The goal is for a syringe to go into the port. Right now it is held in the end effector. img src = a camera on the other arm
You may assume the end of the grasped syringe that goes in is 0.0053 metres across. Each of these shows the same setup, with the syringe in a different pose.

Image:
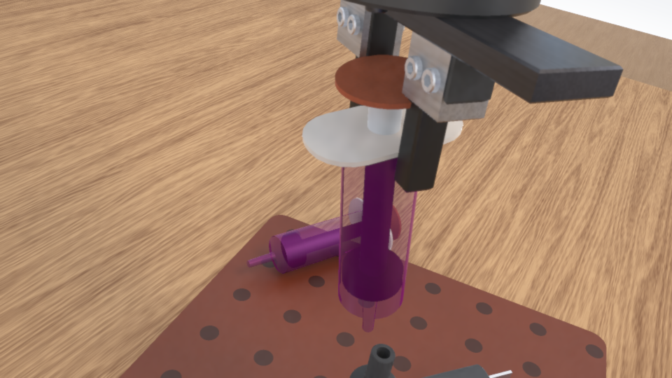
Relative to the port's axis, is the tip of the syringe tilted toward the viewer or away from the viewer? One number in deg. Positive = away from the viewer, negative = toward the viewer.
6
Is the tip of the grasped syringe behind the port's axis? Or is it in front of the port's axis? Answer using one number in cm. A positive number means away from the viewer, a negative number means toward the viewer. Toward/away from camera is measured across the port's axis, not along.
-0.72
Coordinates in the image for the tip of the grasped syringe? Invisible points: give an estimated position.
x=367, y=327
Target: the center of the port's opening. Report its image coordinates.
x=383, y=352
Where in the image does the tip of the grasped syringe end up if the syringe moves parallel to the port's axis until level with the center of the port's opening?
x=359, y=360

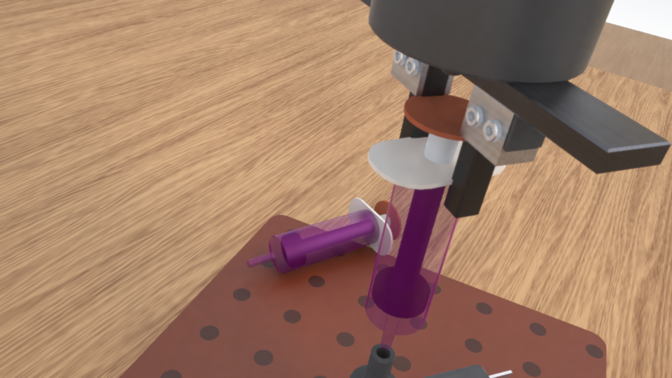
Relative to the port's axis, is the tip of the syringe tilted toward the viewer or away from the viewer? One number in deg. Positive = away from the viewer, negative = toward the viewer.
0
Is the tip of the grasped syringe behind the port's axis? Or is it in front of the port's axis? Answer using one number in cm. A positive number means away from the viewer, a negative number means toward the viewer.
0.01
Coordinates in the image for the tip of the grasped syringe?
x=385, y=345
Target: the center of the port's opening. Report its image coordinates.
x=383, y=352
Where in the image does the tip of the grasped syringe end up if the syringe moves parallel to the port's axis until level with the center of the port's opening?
x=383, y=352

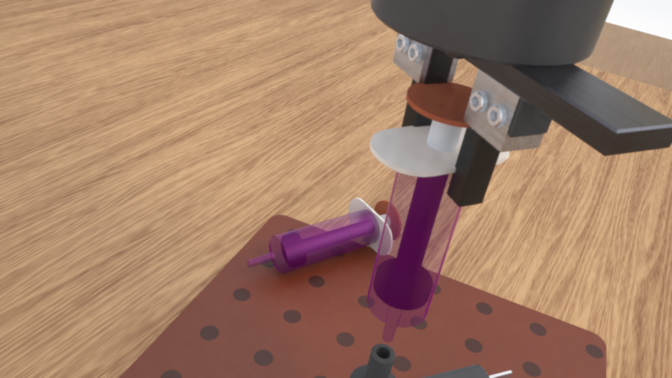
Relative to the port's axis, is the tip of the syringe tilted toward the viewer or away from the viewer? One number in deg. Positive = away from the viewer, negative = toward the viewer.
0
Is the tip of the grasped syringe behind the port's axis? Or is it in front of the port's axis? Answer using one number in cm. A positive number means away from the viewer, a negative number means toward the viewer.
0.00
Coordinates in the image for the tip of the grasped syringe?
x=387, y=338
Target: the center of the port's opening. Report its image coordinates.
x=383, y=352
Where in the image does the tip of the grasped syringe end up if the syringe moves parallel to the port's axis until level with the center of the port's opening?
x=383, y=352

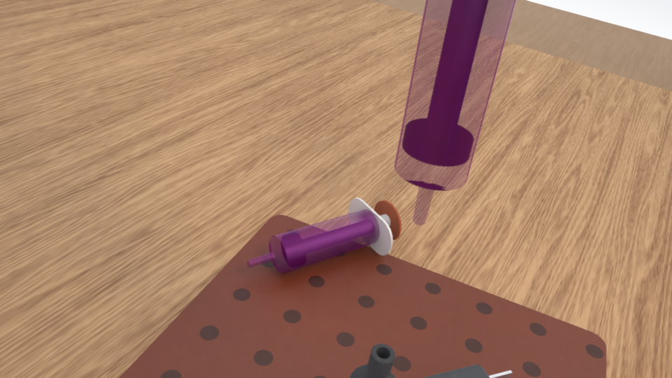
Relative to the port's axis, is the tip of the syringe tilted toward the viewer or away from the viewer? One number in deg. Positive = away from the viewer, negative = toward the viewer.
-2
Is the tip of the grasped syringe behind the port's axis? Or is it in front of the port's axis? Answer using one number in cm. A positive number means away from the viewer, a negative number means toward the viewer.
-0.13
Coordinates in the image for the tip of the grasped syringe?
x=418, y=221
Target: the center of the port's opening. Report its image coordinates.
x=383, y=352
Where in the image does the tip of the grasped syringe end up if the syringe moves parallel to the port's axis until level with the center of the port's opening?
x=381, y=354

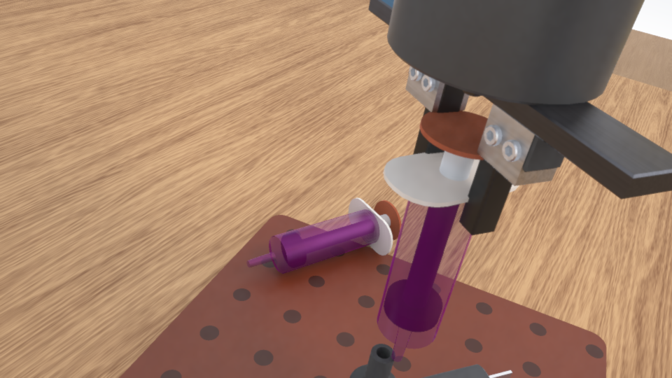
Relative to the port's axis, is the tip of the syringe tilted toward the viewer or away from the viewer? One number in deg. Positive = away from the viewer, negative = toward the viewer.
0
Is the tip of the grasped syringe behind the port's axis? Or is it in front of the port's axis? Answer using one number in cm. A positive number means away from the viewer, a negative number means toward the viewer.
-0.07
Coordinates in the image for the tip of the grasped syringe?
x=396, y=357
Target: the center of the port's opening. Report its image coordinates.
x=383, y=352
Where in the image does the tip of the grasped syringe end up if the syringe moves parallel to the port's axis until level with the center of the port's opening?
x=396, y=358

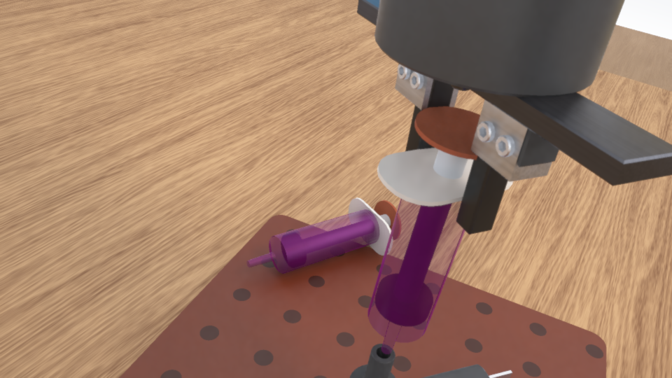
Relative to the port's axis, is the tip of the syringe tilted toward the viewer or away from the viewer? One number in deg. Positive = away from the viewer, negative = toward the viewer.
1
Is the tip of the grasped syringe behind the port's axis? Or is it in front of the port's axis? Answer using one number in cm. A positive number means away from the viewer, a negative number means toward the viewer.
0.08
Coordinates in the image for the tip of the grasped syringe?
x=386, y=350
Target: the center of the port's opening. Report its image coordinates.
x=383, y=352
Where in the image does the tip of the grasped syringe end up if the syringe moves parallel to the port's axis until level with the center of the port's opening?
x=385, y=352

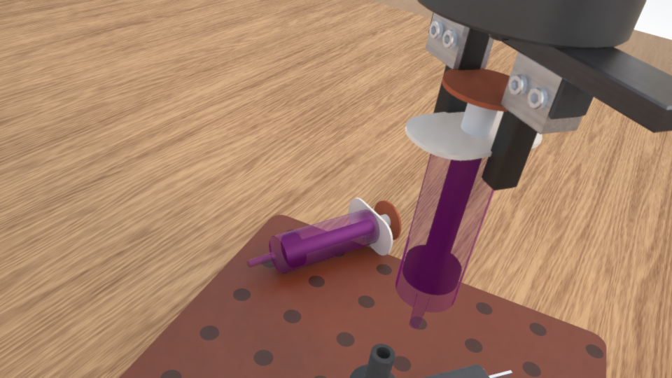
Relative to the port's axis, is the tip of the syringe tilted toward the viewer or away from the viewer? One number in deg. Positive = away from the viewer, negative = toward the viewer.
0
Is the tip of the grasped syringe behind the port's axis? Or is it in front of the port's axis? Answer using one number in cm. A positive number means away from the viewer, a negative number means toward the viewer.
0.80
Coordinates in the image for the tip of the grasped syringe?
x=414, y=324
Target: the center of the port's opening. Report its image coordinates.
x=383, y=352
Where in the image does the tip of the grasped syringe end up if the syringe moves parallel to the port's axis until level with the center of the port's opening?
x=407, y=345

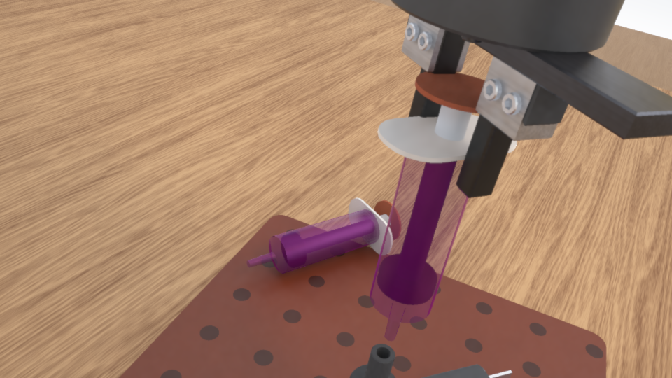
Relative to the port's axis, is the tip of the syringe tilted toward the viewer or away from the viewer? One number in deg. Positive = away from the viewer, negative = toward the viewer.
-3
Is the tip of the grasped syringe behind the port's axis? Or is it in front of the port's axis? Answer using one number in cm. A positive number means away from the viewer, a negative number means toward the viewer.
-0.18
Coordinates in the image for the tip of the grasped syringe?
x=389, y=337
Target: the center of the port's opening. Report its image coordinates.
x=383, y=352
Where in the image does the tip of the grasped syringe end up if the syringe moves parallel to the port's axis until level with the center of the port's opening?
x=384, y=356
